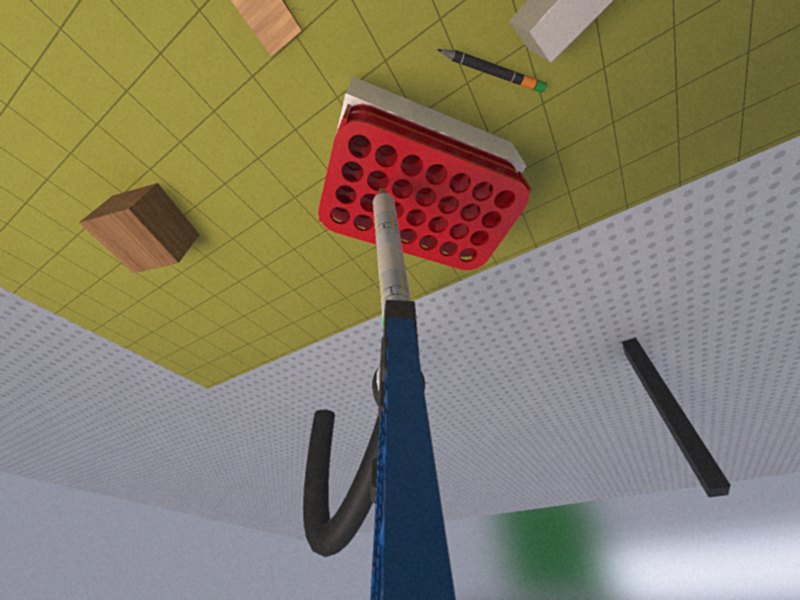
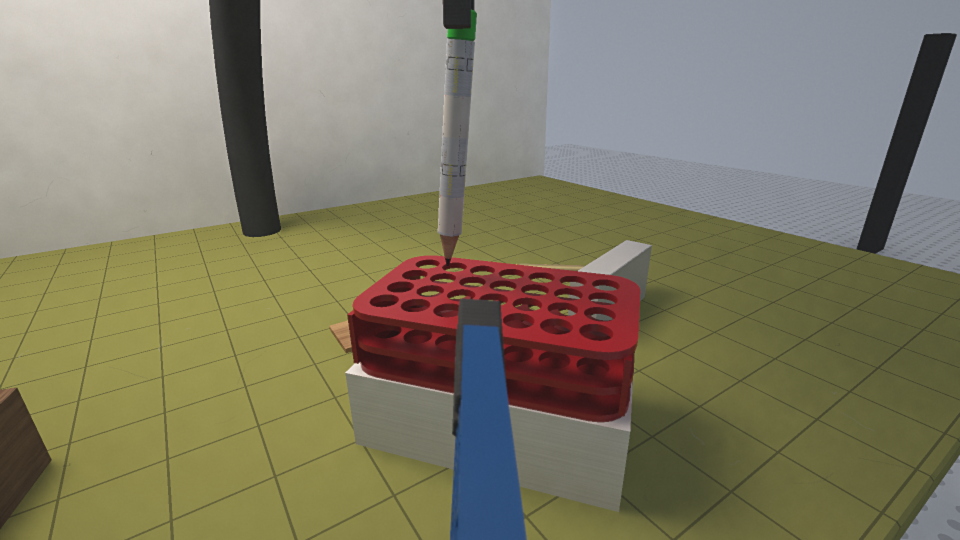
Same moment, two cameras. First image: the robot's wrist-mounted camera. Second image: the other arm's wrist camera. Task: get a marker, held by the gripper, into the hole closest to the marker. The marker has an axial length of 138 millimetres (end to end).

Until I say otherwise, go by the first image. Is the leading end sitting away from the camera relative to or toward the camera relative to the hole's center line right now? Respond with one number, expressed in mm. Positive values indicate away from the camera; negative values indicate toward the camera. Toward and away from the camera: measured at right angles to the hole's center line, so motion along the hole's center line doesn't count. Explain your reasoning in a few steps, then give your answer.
The first image: leading end at (381, 187), hole at (377, 180)
The second image: leading end at (447, 265), hole at (443, 278)
Let g be the gap along the axis, d the offset away from the first image's camera, and s the offset to the right in the first image
s ≈ 3.2 mm
In the first image it looks 3.9 mm out along the axis: 0.44 g + 0.9 d - 0.01 s = 3.9
In the second image it looks 7.6 mm out along the axis: 0.92 g - 0.39 d - 0.07 s = 7.6
Solving: g = 8.6 mm, d = 0.2 mm
Final answer: 0.2

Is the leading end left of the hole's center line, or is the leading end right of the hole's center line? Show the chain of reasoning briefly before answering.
Leading end at (381, 187), hole at (377, 180)
Gap along the axis ≈ 8.6 mm
Pushed straight in, it lands at (382, 181)
Its miss has a component of 4.4 px right
Scale that way ≈ 1.36 px/mm
Offset = 4.4 / 1.36 = 3.2 mm
Final answer: Right

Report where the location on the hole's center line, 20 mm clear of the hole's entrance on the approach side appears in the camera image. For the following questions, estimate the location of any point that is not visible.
(376, 194)

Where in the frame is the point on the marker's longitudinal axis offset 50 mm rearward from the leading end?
(386, 226)

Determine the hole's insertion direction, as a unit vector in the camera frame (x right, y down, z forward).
[0.00, -0.70, 0.72]

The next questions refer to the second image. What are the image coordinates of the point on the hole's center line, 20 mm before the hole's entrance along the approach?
(441, 247)

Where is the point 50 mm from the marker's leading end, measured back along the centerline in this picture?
(452, 184)

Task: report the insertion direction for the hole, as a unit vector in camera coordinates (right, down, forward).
[0.01, 0.92, 0.38]

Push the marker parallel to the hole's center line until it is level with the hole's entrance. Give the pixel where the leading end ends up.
(448, 278)

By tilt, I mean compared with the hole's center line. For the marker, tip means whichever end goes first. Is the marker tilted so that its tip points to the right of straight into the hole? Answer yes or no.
no

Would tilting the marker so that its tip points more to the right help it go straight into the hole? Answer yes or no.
yes

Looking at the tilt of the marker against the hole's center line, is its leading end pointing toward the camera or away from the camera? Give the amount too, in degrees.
Away, 1°
